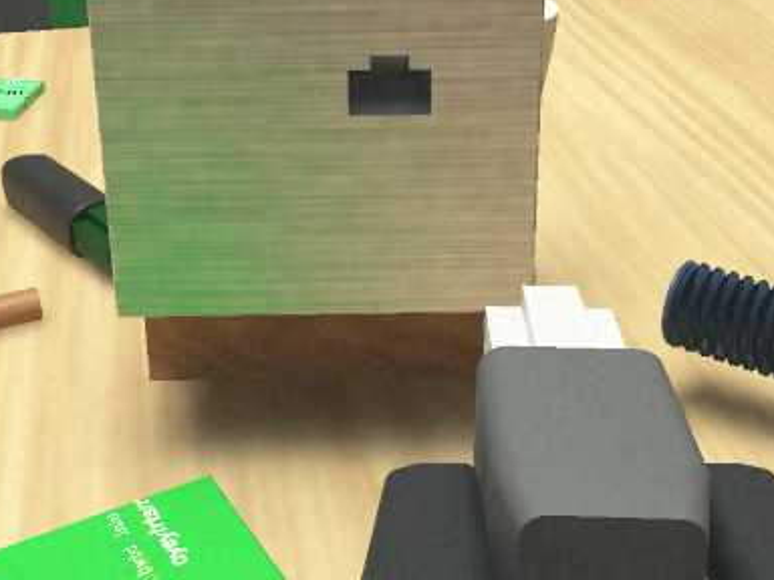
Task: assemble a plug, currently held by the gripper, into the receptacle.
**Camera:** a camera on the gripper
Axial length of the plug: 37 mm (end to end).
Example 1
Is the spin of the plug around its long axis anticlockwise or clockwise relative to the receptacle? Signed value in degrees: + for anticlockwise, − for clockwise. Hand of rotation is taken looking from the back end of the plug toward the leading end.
-1
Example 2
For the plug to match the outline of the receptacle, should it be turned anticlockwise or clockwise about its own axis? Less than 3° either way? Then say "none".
none
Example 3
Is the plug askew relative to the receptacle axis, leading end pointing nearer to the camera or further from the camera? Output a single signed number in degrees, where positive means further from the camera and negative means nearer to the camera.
6
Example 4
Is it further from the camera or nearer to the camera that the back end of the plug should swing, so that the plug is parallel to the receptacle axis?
Further
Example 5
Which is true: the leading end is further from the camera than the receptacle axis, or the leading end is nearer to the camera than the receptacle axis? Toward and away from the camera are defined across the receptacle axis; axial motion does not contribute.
Nearer
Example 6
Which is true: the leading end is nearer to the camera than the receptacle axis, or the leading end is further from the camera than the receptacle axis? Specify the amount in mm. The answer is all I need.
Nearer, 0.6 mm
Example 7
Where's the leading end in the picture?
(546, 338)
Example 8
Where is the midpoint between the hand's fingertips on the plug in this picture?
(577, 480)
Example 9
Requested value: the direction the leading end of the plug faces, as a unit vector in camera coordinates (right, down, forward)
[0.05, -0.27, 0.96]
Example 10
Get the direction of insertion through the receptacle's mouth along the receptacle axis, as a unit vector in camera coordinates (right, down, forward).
[0.01, -0.37, 0.93]
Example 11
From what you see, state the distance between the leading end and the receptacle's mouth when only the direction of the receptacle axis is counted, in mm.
70.8 mm
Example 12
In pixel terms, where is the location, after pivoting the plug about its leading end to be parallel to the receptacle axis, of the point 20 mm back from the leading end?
(582, 475)
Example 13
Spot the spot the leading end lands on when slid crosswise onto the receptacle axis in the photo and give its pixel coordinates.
(412, 365)
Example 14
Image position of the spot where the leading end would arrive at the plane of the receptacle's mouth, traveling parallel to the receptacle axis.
(476, 74)
